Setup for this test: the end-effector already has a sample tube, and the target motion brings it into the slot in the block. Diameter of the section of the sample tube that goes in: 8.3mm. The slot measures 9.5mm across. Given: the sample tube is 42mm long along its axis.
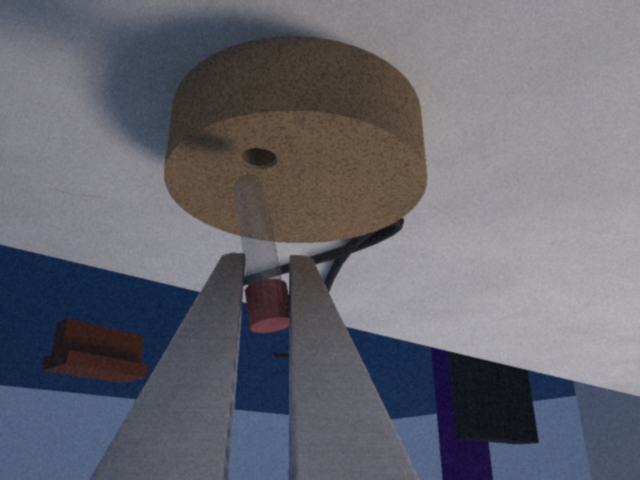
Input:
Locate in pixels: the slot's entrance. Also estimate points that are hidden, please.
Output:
(258,159)

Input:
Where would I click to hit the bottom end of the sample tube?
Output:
(247,177)

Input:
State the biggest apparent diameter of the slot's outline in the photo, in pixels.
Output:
34

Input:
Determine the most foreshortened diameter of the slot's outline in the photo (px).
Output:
18

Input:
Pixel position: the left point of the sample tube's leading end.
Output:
(240,177)

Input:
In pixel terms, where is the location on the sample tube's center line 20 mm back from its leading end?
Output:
(258,242)

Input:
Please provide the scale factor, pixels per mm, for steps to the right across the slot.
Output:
3.6

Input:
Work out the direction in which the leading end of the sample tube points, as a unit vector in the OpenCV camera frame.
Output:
[-0.19, -0.88, 0.43]

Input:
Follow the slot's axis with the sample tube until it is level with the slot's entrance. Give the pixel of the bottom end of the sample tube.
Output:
(249,152)

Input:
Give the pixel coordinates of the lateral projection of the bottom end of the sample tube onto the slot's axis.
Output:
(256,183)

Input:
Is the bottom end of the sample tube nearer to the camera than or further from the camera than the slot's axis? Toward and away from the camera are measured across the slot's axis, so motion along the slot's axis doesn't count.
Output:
nearer

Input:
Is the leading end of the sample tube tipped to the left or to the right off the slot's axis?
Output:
left

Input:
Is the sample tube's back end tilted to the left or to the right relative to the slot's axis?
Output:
right

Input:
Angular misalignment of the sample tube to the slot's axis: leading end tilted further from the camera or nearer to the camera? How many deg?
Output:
3° further

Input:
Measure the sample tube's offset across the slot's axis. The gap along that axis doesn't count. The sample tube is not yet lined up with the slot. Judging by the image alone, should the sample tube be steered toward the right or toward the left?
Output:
Toward the right

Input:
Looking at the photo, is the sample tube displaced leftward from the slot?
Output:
Yes
